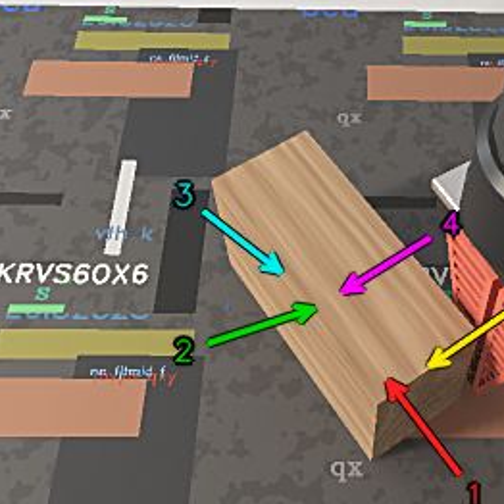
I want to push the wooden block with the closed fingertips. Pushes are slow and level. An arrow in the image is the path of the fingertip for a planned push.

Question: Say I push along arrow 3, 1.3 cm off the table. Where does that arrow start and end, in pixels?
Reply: From (204, 212) to (279, 271)

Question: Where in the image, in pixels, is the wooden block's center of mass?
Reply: (338, 294)

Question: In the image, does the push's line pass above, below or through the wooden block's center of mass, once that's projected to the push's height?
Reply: Through it

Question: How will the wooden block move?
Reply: It slides along with almost no turn.
